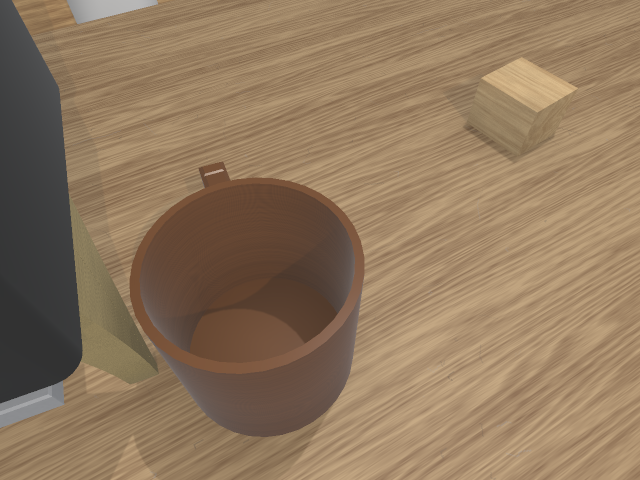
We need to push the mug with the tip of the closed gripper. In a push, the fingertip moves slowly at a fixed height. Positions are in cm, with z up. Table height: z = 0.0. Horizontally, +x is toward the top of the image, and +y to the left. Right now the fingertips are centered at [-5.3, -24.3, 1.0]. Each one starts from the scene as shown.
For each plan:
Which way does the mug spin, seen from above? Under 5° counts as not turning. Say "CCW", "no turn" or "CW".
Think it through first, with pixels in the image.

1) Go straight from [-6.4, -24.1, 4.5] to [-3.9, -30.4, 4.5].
Center of mass: [258, 307]
Path: [103, 372] to [272, 312]
Looking along the push, its line passes 1.1 cm right of the center of mass.
Pushing on the right turns it counterclockwise.
Answer: CCW

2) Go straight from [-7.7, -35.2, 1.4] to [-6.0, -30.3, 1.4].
Center of mass: [258, 307]
Path: [386, 427] to [271, 389]
Looking along the push, its line passes 2.7 cm left of the center of mass.
Pushing on the left turns it clockwise.
Answer: CW

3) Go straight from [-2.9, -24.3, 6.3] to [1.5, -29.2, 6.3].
Center of mass: [258, 307]
Path: [117, 268] to [249, 188]
Looking along the push, its line passes 3.6 cm left of the center of mass.
Pushing on the left turns it clockwise.
Answer: CW

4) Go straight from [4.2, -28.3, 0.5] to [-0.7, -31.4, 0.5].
Center of mass: [258, 307]
Path: [251, 222] to [300, 293]
Looking along the push, its line passes 2.7 cm left of the center of mass.
Pushing on the left turns it clockwise.
Answer: CW

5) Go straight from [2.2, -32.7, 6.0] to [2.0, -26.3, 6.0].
Center of mass: [258, 307]
Path: [324, 181] to [189, 185]
Looking along the push, its line passes 5.1 cm right of the center of mass.
Pushing on the right turns it counterclockwise.
Answer: CCW
